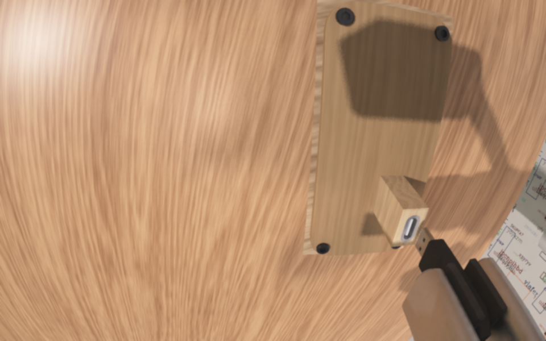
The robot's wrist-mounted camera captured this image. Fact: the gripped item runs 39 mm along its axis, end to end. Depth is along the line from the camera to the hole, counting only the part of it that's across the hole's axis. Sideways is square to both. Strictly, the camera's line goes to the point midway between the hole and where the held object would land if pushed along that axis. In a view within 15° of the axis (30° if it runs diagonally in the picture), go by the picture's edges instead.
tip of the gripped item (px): (421, 237)
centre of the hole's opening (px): (410, 229)
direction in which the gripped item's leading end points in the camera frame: [0.00, -0.46, 0.89]
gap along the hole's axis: 4.1 mm
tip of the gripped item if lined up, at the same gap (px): (415, 237)
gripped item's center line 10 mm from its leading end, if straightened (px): (434, 259)
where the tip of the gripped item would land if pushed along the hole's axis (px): (416, 228)
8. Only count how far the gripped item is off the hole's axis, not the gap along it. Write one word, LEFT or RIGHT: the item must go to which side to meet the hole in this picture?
LEFT
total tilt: 0°
